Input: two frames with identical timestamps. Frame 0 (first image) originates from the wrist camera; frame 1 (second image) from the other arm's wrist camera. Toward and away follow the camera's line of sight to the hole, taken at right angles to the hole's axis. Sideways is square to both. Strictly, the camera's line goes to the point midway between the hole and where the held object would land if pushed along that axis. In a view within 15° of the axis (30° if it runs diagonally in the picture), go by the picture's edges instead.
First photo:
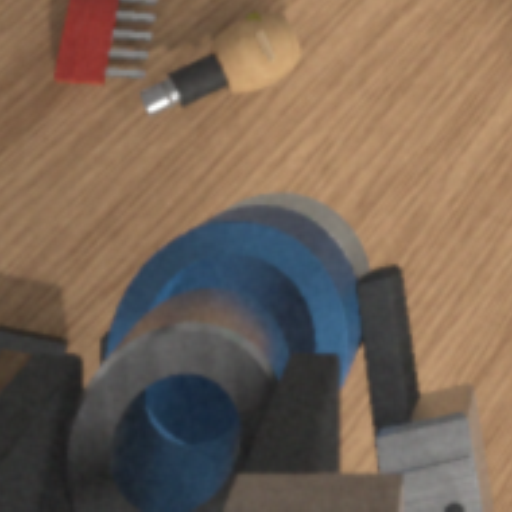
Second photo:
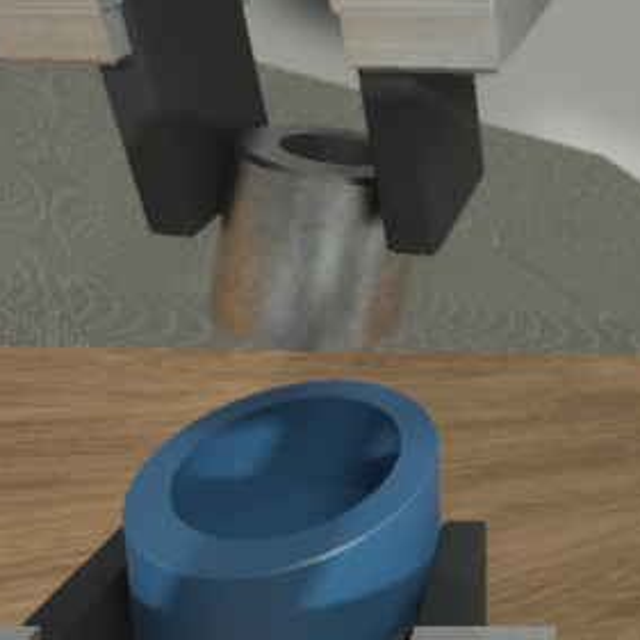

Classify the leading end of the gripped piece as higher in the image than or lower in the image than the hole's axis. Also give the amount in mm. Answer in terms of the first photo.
2.3 mm higher
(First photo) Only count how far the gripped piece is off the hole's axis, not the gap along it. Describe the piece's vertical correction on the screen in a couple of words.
Move it down
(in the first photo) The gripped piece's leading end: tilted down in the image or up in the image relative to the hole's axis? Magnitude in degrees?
3 degrees down
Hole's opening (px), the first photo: [226, 350]
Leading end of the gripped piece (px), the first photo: [199, 385]
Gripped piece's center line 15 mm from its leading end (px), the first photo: [185, 419]
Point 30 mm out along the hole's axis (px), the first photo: [162, 420]
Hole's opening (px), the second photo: [291, 457]
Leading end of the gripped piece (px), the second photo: [309, 303]
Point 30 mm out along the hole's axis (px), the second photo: [279, 264]
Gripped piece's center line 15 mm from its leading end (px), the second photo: [326, 205]
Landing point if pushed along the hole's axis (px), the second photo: [317, 450]
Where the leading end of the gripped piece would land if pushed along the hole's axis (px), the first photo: [243, 336]
